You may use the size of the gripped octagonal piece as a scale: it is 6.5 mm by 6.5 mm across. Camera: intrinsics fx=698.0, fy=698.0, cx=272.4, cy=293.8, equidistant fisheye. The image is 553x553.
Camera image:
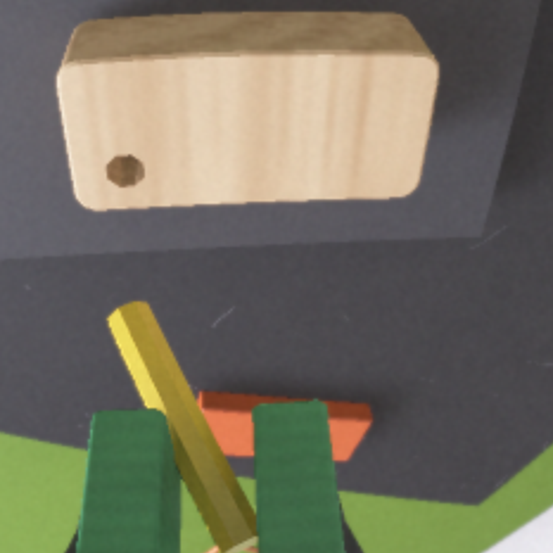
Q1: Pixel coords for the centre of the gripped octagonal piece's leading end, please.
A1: (128, 315)
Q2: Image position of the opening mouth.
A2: (125, 171)
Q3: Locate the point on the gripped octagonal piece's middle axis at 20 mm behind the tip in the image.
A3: (182, 426)
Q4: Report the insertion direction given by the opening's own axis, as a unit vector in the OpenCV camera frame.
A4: [-0.10, -0.70, 0.71]
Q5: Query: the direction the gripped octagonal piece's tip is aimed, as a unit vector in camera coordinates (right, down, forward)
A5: [-0.47, -0.77, 0.43]
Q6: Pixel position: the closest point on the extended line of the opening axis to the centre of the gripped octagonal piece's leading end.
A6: (113, 295)
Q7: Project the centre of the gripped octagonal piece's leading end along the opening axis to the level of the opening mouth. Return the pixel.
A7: (137, 190)
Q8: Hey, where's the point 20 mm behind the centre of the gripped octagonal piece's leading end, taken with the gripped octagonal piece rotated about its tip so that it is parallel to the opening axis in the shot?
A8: (123, 422)
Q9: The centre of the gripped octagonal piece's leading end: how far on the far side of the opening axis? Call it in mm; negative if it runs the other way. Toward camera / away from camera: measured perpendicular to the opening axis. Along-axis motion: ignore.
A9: 4.0
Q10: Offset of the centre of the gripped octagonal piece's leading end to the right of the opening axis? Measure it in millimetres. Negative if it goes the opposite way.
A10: 2.6
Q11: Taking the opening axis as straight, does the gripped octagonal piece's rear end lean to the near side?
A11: no
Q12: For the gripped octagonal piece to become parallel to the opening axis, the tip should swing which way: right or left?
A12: right
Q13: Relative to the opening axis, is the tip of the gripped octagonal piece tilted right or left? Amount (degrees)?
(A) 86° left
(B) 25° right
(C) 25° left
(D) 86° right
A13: C
